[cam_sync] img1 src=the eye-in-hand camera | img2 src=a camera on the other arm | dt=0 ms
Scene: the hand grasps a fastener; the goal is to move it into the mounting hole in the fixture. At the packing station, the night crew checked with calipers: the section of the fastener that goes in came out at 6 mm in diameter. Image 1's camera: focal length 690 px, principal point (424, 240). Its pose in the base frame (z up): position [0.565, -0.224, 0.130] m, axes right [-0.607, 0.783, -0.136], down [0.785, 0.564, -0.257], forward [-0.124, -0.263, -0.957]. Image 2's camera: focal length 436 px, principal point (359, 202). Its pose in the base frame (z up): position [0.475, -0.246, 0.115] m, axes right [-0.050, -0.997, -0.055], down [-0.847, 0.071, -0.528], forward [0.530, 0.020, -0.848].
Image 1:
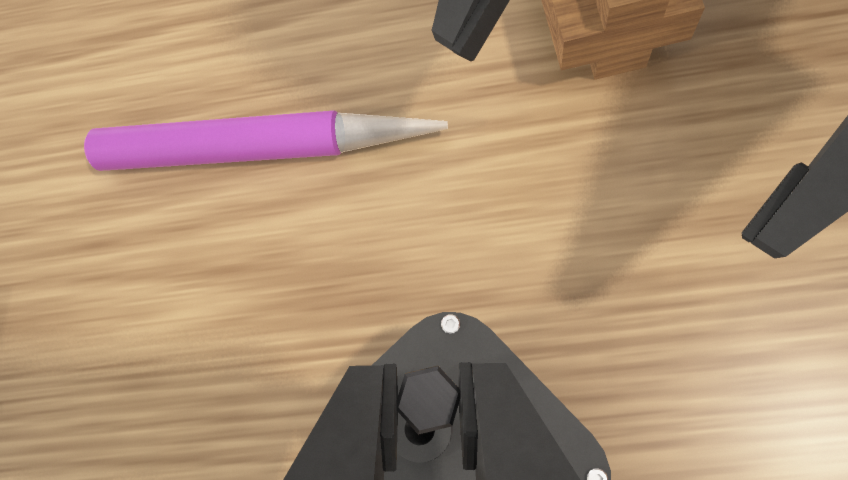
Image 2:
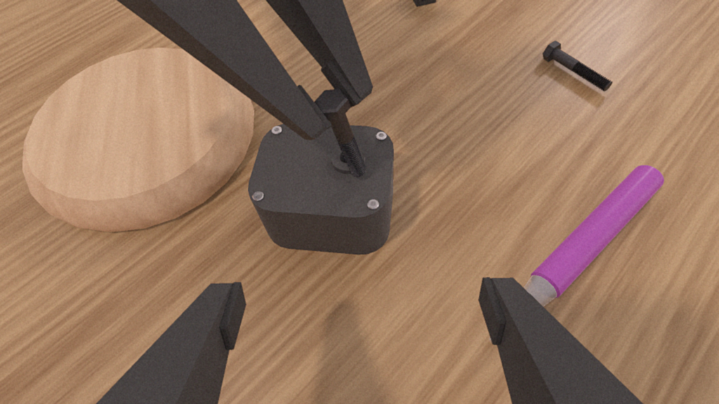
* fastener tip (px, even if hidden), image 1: (428, 385)
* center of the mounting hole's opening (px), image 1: (419, 429)
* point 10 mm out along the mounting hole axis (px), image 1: (412, 429)
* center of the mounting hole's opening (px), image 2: (347, 156)
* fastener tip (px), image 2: (358, 171)
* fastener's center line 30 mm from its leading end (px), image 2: (336, 116)
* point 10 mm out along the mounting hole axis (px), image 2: (345, 139)
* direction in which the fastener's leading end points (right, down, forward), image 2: [0.23, 0.51, 0.83]
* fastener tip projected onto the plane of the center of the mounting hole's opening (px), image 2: (358, 172)
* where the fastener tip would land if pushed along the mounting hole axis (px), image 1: (428, 386)
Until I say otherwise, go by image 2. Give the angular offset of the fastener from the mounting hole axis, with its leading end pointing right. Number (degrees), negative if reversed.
10
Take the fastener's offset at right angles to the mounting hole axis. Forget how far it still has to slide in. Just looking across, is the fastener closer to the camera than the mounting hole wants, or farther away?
closer
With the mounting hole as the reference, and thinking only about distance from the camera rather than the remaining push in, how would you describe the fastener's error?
Closer to the camera than the target
